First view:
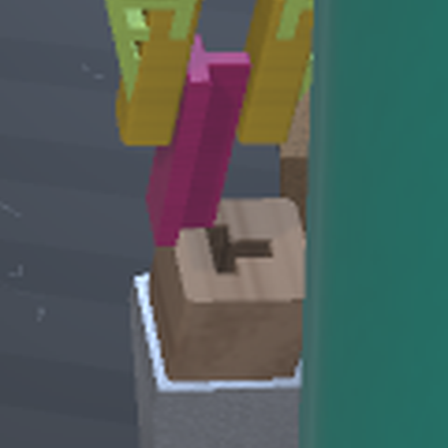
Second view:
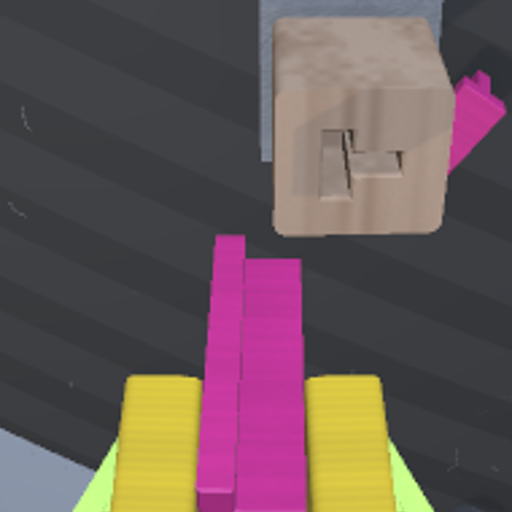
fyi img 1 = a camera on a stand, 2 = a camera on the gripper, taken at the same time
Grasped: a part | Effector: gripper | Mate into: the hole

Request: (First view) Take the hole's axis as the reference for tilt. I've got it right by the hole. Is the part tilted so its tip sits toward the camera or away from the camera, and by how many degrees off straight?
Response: Tip away from the camera, 2°

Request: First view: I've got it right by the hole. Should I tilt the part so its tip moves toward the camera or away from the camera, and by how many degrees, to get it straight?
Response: Tip toward the camera, 2°

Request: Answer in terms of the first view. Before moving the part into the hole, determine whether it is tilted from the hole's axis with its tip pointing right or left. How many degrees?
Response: 1 deg right

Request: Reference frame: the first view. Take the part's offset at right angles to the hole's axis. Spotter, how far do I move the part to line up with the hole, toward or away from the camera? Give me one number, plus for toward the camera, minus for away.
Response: -12 mm
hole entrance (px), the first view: [241, 249]
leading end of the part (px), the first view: [180, 223]
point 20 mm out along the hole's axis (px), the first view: [260, 176]
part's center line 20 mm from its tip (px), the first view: [197, 149]
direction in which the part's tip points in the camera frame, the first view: [-0.11, 0.63, 0.77]
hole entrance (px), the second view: [362, 165]
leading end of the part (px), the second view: [258, 266]
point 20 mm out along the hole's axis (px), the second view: [376, 248]
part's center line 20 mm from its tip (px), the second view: [255, 370]
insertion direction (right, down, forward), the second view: [0.00, -0.41, 0.91]
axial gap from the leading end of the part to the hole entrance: 15 mm
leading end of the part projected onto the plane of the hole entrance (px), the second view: [258, 203]
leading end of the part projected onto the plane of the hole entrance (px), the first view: [168, 277]
